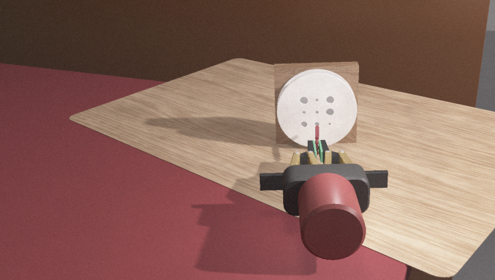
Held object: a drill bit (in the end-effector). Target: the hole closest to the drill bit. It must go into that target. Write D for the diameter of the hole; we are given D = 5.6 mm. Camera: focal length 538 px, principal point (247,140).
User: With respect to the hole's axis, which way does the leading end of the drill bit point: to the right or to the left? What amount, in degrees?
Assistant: 3.6° right
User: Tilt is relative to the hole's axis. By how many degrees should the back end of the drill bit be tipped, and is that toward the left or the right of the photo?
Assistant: 3.6°, toward the right.
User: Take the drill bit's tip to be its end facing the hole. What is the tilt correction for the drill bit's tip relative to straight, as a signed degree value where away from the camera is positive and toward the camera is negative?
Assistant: +6.1°
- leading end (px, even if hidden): (317,126)
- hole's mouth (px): (316,124)
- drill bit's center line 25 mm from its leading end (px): (317,137)
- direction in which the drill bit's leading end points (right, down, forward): [0.12, -0.52, 0.85]
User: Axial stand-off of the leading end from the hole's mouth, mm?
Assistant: Can't tell exactly from this far: about 0 to 23 mm. A closer look would help.
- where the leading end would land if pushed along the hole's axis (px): (316,123)
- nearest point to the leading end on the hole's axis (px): (317,127)
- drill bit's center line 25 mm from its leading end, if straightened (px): (318,135)
